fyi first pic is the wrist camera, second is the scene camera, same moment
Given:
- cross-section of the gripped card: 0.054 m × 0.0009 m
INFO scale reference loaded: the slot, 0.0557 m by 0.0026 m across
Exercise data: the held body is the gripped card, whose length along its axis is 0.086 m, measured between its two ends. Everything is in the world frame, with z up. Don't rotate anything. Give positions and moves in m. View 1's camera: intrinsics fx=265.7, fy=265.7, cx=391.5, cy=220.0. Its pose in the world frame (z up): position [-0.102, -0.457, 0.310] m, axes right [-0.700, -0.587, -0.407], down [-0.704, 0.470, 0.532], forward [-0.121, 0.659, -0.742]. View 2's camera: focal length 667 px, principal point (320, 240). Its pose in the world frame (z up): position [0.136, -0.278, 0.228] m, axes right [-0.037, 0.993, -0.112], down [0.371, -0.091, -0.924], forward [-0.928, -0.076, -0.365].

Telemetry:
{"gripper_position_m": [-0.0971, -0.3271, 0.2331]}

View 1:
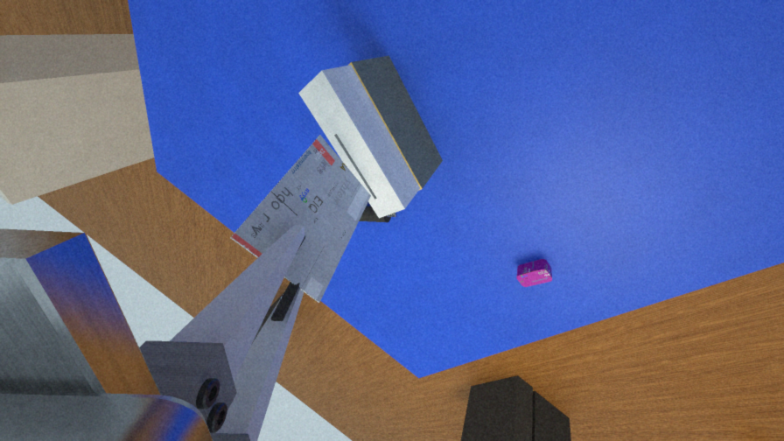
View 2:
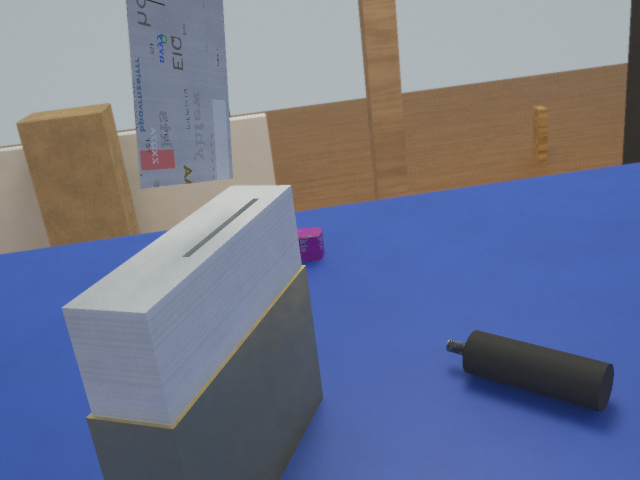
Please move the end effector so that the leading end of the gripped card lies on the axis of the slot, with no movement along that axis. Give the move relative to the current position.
[-0.0026, 0.0080, 0.0000]

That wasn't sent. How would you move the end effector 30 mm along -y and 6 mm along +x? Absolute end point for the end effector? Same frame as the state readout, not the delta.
[-0.0911, -0.3571, 0.2331]
